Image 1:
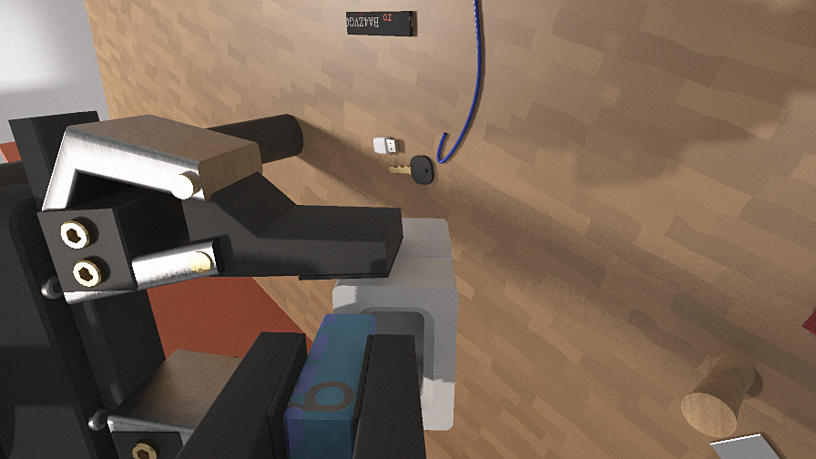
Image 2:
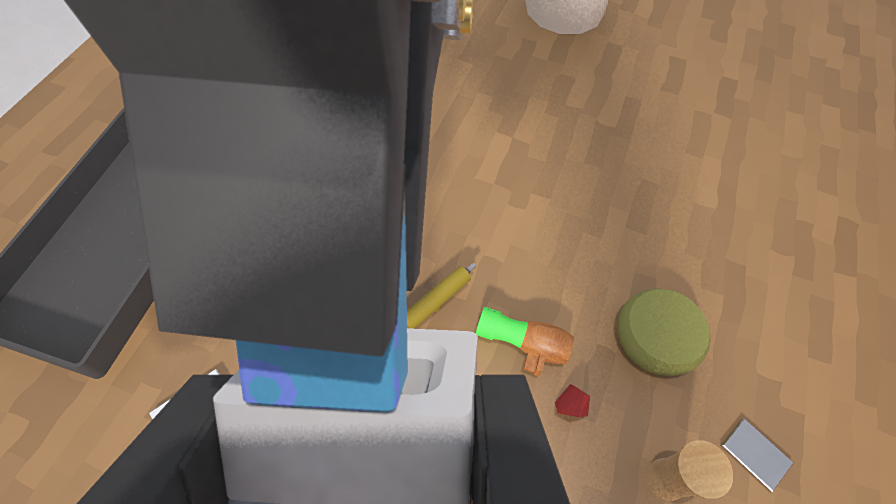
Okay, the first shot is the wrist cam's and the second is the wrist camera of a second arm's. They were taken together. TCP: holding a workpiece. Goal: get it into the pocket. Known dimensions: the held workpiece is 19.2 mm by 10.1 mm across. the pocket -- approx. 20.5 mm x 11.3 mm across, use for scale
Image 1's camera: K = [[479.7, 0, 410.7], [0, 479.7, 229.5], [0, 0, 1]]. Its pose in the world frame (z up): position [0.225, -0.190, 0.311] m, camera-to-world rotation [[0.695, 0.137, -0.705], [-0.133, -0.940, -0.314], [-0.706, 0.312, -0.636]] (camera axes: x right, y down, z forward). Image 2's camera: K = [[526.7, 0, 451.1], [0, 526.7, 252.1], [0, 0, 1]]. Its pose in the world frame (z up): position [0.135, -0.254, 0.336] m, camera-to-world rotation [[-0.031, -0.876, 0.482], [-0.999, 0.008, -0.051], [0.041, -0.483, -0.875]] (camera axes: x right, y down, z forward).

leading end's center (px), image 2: (329, 389)
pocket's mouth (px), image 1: (395, 361)
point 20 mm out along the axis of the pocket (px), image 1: (388, 433)
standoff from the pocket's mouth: 0.8 mm
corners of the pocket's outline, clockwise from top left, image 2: (305, 341), (435, 347), (425, 387), (276, 379)
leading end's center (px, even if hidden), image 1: (351, 355)
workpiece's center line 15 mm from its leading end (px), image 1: (338, 405)
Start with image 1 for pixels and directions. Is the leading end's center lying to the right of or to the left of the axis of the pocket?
left
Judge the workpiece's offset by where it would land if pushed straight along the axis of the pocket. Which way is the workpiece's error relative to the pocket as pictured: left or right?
Left
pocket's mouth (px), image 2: (360, 362)
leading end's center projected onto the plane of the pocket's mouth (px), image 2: (330, 394)
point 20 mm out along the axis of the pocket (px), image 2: (354, 229)
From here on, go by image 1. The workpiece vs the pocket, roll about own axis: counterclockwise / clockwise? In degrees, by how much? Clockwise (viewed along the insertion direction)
0°
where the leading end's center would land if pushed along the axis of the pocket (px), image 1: (352, 353)
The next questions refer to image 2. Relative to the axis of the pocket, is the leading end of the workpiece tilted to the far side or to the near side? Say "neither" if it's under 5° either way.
neither
